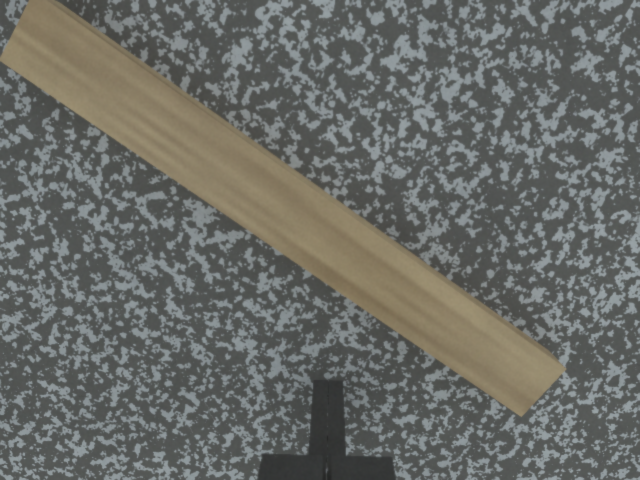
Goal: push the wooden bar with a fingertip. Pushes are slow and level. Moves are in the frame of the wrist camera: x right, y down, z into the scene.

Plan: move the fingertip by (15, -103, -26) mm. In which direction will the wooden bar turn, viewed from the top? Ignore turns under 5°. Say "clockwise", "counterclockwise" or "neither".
counterclockwise

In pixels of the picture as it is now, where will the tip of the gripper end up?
(381, 80)
